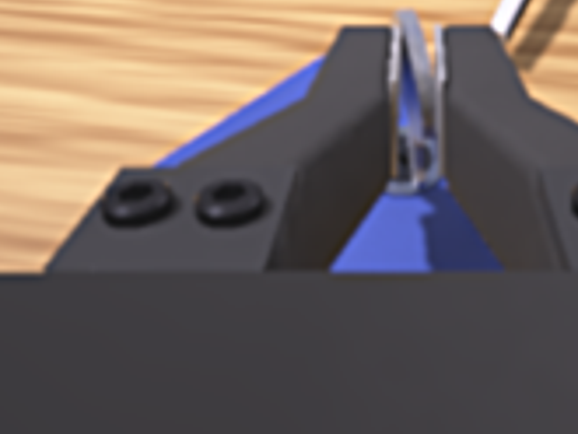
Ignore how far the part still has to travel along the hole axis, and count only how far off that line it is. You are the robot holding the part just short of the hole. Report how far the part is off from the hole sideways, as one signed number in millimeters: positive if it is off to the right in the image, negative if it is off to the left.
+3.3 mm
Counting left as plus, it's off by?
-3.3 mm
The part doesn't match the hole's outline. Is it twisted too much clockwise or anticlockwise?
clockwise
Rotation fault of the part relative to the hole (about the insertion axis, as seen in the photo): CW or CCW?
CW
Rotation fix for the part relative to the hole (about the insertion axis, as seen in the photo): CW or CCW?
CCW
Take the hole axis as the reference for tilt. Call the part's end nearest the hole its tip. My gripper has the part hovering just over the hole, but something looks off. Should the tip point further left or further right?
Further left.
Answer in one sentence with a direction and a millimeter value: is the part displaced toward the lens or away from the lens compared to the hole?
It is displaced 7.8 mm toward the lens.
